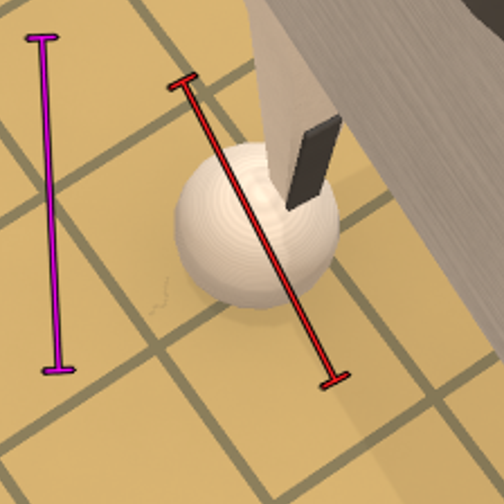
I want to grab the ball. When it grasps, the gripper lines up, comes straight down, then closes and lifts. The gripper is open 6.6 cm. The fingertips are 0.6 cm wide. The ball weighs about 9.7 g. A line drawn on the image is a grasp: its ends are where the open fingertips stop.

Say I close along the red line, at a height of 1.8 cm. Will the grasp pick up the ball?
Yes
